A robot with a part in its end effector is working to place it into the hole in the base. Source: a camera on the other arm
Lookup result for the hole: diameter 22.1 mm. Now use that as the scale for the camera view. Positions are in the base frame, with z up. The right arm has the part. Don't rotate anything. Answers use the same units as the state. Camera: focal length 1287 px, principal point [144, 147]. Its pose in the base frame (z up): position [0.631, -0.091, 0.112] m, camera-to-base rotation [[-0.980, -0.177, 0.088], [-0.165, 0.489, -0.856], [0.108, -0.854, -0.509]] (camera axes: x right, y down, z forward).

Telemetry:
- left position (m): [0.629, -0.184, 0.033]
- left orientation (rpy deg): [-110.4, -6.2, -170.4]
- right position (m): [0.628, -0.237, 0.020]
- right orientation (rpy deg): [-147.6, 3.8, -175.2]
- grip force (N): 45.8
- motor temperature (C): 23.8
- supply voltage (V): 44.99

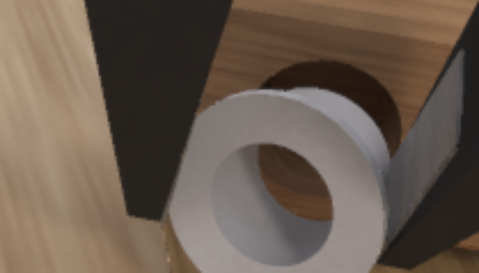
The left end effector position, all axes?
[0.629, -0.184, 0.033]
